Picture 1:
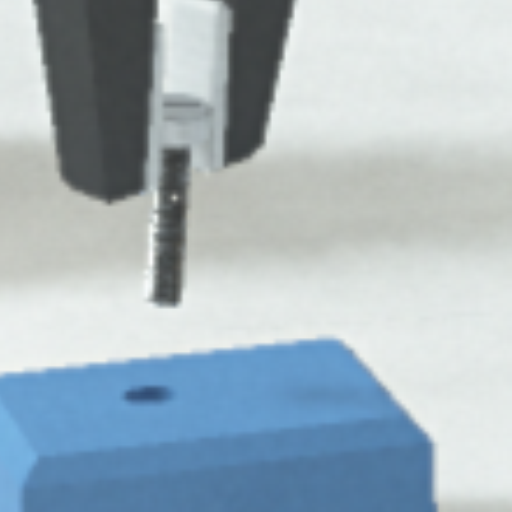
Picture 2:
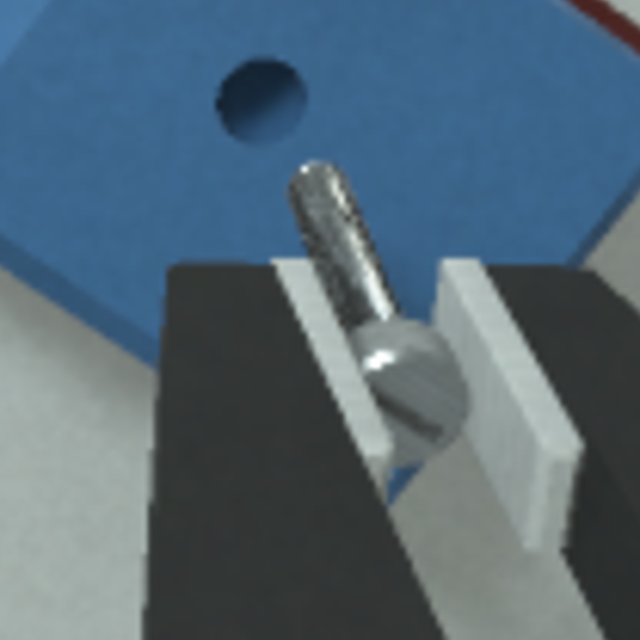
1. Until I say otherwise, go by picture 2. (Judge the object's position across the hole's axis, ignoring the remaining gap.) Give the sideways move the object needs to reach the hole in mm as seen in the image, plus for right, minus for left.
-0.8 mm
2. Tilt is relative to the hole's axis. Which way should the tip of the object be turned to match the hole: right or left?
Left
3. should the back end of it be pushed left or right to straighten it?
right
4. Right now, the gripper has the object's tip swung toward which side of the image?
Right
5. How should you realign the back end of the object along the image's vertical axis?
Tilt it up
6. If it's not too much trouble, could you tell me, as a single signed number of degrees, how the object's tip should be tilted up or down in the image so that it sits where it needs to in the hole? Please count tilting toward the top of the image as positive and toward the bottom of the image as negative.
-10°
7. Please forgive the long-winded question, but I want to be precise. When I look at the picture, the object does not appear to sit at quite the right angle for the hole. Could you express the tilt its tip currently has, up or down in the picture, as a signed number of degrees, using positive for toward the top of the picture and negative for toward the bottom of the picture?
+10°
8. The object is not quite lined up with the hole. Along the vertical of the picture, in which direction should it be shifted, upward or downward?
Upward
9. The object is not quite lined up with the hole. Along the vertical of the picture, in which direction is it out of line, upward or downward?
Downward
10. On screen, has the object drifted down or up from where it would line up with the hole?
Down
